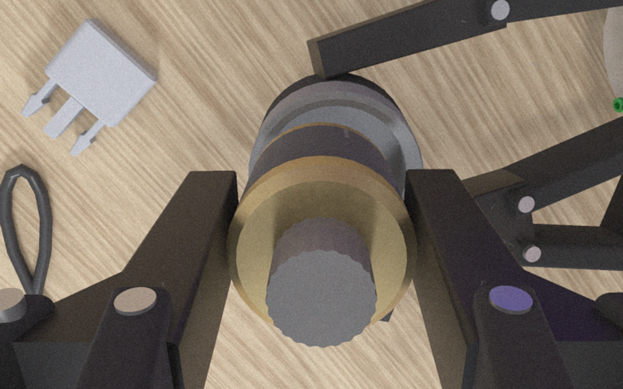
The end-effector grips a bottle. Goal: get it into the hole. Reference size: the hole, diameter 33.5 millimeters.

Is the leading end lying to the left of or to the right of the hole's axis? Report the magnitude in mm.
left, 3.3 mm

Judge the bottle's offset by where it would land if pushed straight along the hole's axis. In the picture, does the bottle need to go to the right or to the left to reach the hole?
It needs to go to the right.

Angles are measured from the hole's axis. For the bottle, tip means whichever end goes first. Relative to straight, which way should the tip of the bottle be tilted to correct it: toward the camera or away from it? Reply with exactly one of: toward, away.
toward

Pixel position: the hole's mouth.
[335, 178]

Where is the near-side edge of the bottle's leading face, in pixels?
[318, 129]

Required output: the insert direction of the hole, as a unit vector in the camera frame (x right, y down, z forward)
[0.02, -0.39, 0.92]

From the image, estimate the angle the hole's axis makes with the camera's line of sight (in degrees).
21 deg

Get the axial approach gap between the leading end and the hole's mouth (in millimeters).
6.9 mm

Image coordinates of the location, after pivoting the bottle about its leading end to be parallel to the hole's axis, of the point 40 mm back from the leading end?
[321, 288]

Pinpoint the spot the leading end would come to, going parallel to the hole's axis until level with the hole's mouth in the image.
[321, 178]
